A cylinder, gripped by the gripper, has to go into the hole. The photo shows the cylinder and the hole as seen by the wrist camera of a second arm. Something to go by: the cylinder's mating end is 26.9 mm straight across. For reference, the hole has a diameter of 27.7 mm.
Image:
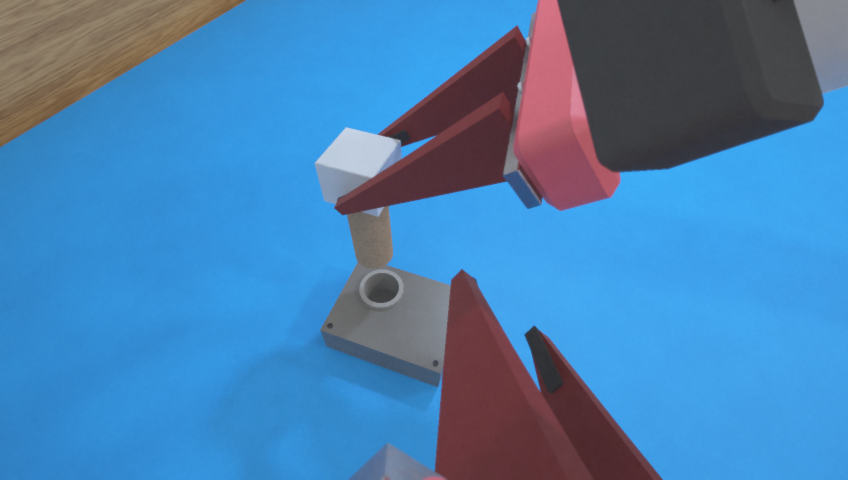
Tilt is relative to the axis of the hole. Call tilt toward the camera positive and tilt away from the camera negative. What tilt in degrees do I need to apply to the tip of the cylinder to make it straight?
-2.9°

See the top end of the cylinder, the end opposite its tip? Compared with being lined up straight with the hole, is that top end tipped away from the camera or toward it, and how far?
Away from the camera, 2.9 degrees.

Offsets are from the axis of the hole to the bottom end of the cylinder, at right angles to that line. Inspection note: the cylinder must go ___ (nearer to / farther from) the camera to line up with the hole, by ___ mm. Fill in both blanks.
Nearer to, 5 mm

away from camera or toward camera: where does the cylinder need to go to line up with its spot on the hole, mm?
toward camera, 5 mm

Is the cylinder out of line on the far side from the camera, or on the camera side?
On the far side from the camera, 5 mm.

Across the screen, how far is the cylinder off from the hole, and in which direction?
2 mm to the left

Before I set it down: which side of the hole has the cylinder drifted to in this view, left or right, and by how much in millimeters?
Left, 2 millimeters

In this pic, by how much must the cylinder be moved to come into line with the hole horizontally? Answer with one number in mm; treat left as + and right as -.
-2 mm
